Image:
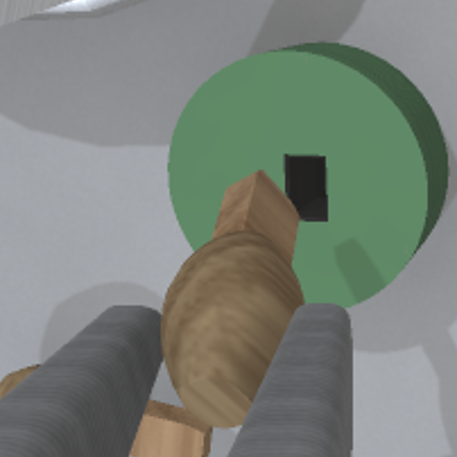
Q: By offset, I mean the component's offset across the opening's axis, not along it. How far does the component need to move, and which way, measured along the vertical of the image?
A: 3 mm toward the bottom

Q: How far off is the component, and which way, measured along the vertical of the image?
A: 3 mm toward the top

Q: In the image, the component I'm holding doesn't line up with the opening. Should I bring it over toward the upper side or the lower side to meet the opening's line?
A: lower

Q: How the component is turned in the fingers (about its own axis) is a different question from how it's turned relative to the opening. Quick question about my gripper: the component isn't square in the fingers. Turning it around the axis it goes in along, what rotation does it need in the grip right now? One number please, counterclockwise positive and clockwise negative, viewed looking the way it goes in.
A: -29°

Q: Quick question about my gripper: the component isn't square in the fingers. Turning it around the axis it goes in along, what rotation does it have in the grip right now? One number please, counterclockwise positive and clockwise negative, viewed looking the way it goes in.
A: 29°

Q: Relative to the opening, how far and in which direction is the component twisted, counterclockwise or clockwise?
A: It's twisted 29° counterclockwise.

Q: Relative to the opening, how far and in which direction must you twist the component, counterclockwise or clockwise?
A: Twist it 29° clockwise.

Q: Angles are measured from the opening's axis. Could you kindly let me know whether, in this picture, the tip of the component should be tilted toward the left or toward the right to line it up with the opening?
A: The tip should be tilted toward the right.

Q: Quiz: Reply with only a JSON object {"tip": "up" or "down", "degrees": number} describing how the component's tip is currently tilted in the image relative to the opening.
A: {"tip": "up", "degrees": 22}
